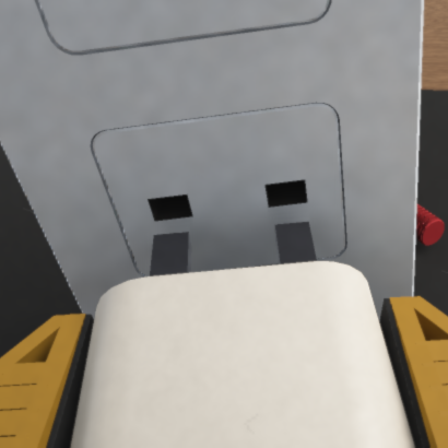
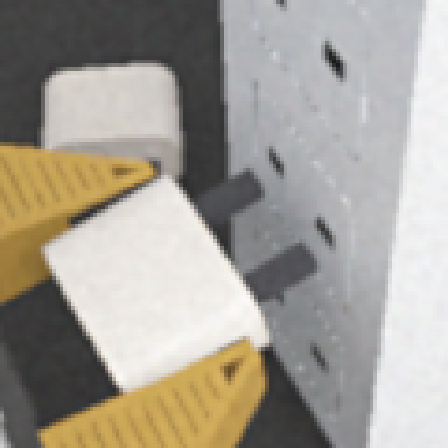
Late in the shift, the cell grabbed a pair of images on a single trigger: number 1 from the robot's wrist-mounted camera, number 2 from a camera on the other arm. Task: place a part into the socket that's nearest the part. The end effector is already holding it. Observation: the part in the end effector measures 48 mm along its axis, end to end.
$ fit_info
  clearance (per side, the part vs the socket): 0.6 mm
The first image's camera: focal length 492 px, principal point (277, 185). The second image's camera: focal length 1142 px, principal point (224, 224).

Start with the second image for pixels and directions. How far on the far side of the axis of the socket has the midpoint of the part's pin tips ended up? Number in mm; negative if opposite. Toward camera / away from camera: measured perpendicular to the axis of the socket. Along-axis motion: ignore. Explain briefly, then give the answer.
The second image: tip at (284, 217), socket at (300, 196)
The first image: tip at (232, 233), socket at (228, 200)
Let g be the gap along the axis, d the offset away from the second image's camera, and s the offset downward in the second image
s ≈ 2.9 mm
In the second image it looks 4.9 mm out along the axis: 0.95 g + 0.32 d = 4.9
In the first image it looks 5.9 mm out along the axis: 0.56 g + 0.77 d + 0.31 s = 5.9
Solving: g = 3.9 mm, d = 3.6 mm
Answer: 3.6
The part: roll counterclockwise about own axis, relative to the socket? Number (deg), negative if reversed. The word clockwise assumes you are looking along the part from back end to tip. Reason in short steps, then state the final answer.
Across its tip, its midline runs from (250, 171) to (319, 265)
Matched to the socket, that would run from (251, 175) to (318, 262)
So it's rolled about 6° clockwise
Answer: -6
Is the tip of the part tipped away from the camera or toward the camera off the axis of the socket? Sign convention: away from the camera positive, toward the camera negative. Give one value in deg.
-8
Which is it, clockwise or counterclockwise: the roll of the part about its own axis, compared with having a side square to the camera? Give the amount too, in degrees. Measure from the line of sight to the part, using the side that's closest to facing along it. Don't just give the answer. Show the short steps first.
Across its tip, its midline runs from (250, 171) to (319, 265)
Square to the camera, that would run from (250, 161) to (317, 273)
So it's rolled about 28° counterclockwise
Answer: counterclockwise, 28 degrees
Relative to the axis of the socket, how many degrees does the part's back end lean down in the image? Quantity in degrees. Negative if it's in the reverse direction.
9
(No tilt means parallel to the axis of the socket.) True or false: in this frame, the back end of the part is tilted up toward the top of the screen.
False
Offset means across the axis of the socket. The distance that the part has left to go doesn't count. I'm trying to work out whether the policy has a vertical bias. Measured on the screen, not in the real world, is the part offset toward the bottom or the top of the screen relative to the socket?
Bottom
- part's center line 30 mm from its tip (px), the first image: (241, 392)
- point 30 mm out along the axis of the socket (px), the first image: (217, 324)
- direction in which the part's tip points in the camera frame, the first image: [-0.11, -0.68, 0.72]
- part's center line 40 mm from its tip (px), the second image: (123, 313)
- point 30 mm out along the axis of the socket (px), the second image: (171, 247)
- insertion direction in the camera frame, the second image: [0.90, -0.36, 0.25]
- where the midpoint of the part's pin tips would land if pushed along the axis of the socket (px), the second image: (300, 211)
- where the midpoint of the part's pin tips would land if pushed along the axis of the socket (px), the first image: (233, 220)
